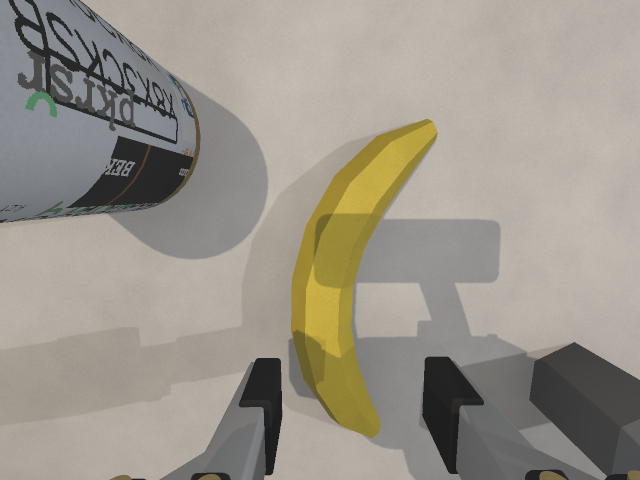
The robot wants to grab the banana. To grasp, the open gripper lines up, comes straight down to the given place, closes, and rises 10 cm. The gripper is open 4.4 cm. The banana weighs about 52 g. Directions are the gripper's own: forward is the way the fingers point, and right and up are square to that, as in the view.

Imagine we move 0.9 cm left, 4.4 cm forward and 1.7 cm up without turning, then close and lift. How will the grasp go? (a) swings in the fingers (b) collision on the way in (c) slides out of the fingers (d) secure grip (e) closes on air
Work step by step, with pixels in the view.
Open fingertips: (271, 292) and (370, 291)
Their height above the table: 0.8 cm
Way in: clear.
The fingers overlap it by 1.5 cm from their tips.
Width at the pads: 2.7 cm
Once gripped, the pads press on it about 5° from head-on.
Weight: about 52 g
Center of mass: (342, 285), 0.9 cm horizontally from the middle of where it's gripped
The pads can hold that.
Answer: d

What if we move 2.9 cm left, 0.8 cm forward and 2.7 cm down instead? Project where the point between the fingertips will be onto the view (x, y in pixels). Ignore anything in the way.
(266, 445)
